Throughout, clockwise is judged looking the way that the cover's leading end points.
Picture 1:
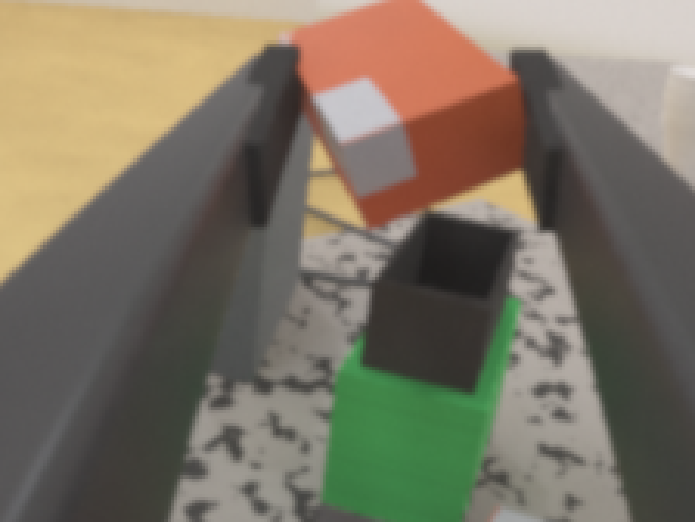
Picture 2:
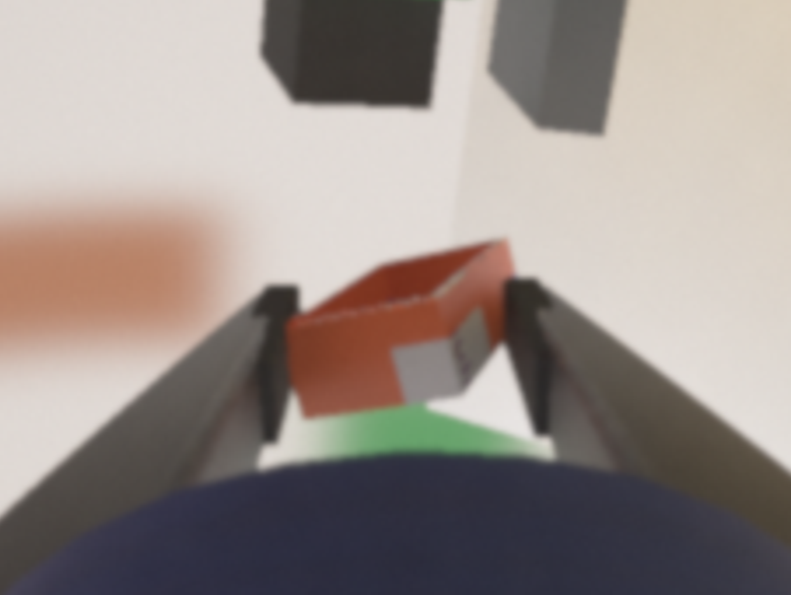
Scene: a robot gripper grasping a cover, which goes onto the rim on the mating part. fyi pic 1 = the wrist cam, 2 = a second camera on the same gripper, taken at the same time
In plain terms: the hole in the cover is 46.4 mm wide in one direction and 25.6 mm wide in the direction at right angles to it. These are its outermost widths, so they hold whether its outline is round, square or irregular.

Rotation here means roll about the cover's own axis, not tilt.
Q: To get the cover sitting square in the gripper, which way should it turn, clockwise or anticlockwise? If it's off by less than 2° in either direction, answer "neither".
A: Clockwise
